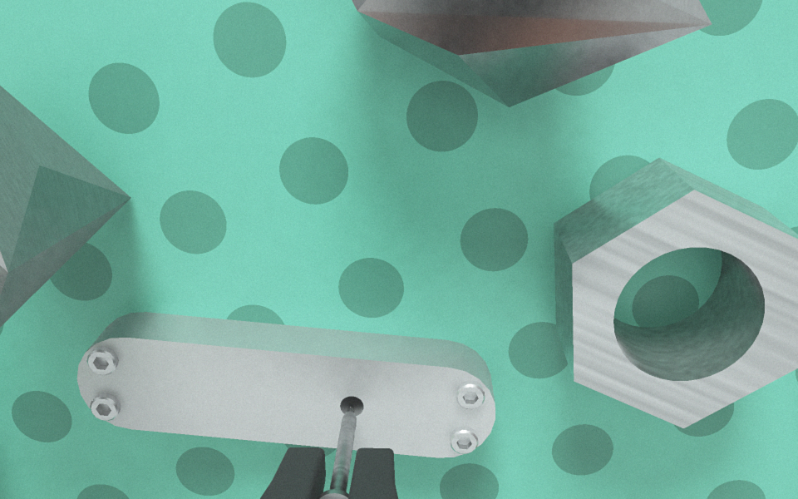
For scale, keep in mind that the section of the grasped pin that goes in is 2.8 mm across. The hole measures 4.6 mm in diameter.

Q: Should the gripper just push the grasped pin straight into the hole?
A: Yes. It's lined up and straight, so push it straight in.
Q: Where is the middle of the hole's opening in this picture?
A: [351, 406]
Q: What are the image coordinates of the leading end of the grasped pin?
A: [351, 407]
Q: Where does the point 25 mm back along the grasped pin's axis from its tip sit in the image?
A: [337, 492]
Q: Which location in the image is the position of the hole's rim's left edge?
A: [340, 404]
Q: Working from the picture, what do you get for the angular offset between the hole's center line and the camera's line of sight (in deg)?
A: 33°
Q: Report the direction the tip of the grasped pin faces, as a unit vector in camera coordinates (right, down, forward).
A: [0.03, -0.36, 0.93]
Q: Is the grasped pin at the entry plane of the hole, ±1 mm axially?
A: yes
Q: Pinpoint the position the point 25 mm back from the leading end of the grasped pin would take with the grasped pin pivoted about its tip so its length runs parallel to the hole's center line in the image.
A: [337, 491]
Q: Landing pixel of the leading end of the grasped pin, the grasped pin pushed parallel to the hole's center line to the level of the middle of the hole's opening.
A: [351, 407]
